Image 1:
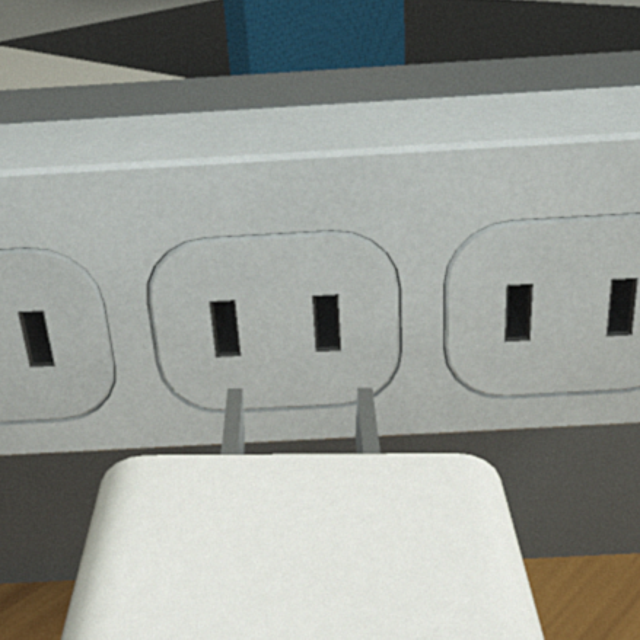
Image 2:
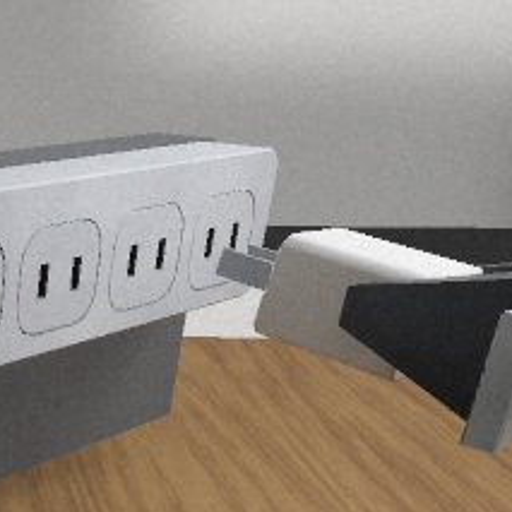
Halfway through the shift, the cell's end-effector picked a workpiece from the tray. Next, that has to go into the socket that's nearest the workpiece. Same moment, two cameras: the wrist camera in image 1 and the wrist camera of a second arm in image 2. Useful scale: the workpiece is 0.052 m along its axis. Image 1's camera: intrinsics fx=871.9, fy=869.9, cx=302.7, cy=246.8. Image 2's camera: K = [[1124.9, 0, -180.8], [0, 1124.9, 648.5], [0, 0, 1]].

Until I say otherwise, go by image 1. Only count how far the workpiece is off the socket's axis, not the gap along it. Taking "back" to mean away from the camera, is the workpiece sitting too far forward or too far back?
too far forward
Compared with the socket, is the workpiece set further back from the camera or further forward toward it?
Further forward
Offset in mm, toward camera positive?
2.9 mm
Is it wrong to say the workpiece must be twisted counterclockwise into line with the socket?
No
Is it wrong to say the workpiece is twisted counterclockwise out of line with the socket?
Yes
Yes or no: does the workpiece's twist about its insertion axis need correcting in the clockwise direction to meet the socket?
No
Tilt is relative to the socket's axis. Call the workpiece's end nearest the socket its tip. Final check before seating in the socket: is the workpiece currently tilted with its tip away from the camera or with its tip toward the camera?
It is tilted with its tip 7° toward the camera.
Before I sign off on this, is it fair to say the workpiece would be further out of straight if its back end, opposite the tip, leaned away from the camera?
Yes
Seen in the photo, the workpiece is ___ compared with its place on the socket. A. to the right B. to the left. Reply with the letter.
A
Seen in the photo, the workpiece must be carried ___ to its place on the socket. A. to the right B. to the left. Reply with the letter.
B
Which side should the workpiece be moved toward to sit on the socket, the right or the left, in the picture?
left
